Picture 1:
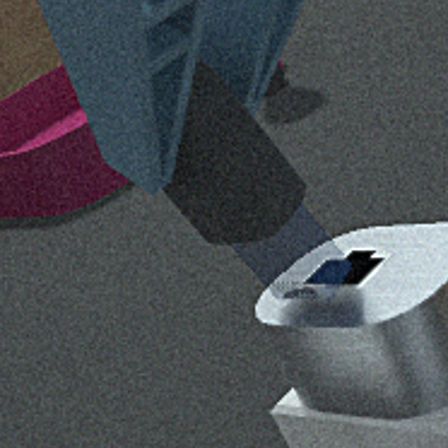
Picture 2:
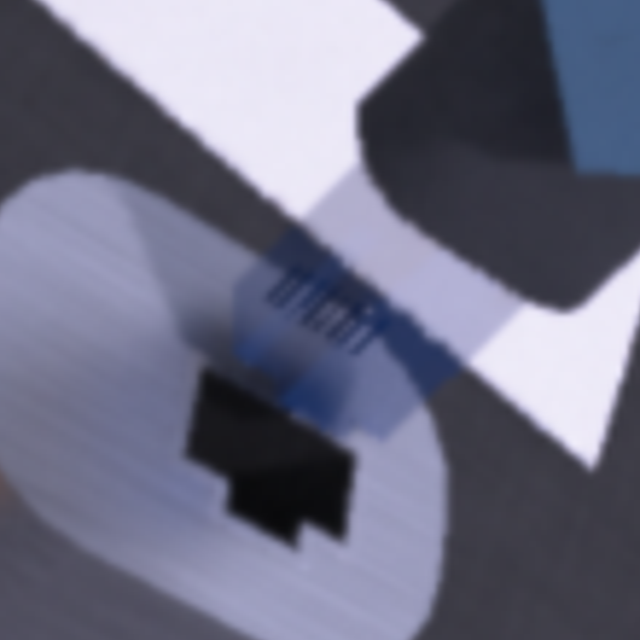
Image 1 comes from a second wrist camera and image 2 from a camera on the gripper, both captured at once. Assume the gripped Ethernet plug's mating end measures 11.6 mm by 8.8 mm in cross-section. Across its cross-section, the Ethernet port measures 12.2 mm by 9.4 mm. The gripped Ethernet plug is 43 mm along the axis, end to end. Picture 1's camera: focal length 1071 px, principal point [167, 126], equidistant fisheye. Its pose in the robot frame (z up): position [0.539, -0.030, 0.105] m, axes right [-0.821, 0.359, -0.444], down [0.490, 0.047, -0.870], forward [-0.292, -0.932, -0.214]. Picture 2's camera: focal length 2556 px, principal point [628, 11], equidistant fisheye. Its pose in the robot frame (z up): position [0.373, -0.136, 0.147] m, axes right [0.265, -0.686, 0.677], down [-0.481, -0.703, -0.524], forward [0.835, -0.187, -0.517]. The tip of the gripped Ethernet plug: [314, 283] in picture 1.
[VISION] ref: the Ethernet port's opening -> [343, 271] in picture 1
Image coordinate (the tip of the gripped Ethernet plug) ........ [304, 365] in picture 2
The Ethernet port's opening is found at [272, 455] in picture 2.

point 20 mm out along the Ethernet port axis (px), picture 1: [289, 157]
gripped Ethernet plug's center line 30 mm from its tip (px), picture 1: [192, 138]
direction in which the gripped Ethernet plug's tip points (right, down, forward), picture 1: [0.61, 0.72, 0.33]
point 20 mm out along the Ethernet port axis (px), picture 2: [486, 304]
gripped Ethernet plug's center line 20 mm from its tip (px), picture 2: [520, 155]
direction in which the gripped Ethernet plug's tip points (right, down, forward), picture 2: [-0.68, 0.67, 0.31]
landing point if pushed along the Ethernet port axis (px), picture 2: [286, 379]
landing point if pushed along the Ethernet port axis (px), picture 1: [320, 294]
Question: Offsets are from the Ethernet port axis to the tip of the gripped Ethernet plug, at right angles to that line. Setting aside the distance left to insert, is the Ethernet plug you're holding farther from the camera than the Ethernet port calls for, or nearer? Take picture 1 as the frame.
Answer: Nearer
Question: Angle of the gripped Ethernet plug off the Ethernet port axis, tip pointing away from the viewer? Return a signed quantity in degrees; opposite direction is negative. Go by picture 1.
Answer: 9
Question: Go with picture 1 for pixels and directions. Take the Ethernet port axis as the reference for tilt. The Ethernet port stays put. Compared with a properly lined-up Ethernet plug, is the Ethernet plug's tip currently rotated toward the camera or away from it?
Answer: The tip is rotated 9° away from the camera.
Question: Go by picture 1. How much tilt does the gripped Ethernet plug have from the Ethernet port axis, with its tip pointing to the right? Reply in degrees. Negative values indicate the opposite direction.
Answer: 12
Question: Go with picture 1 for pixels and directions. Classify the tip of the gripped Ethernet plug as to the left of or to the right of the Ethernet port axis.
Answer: left
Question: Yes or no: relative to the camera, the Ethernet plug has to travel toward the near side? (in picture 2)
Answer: Yes
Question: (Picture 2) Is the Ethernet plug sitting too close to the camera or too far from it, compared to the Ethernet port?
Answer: Too far
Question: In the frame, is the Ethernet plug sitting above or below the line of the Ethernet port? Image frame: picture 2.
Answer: Above
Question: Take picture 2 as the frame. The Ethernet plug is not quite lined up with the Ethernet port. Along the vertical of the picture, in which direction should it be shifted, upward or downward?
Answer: Downward
